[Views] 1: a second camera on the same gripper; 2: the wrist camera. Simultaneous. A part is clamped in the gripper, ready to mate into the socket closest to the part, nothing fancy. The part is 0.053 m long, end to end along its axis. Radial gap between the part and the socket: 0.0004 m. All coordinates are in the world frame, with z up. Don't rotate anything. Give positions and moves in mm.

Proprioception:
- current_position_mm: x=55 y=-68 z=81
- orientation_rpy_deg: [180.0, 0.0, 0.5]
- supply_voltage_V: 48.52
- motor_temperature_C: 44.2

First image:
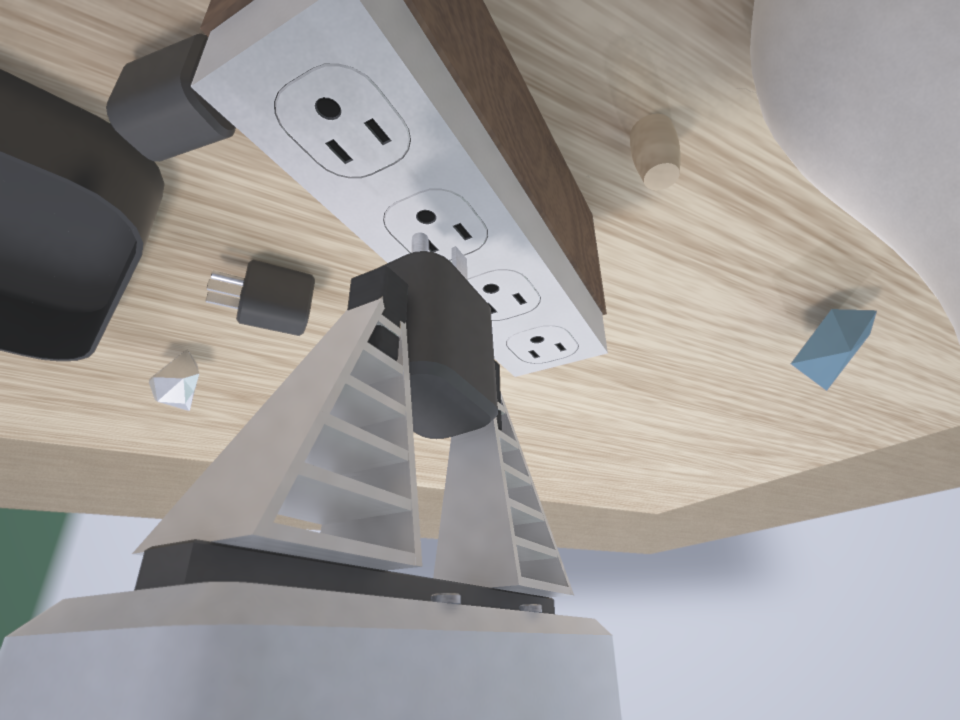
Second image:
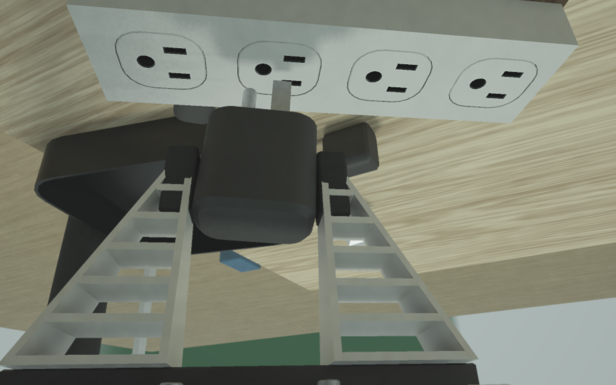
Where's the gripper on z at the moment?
81
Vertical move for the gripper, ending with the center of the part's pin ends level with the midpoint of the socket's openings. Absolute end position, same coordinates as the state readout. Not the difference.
x=55 y=-68 z=69
